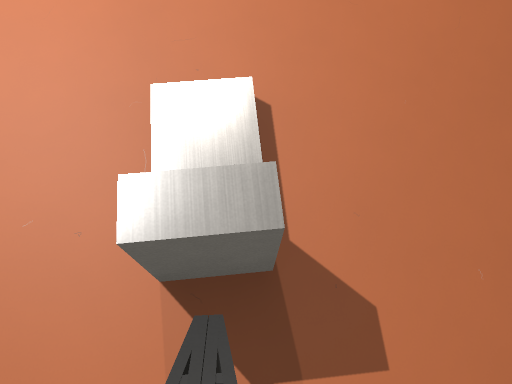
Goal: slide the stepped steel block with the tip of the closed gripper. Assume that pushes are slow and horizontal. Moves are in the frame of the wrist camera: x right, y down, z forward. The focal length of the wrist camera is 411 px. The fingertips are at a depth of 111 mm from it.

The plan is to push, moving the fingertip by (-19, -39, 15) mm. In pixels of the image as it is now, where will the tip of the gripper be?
(153, 188)

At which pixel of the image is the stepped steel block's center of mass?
(208, 192)

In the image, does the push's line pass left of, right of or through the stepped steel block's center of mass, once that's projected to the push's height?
Left of it

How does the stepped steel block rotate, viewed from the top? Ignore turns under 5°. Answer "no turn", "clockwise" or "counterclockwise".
clockwise
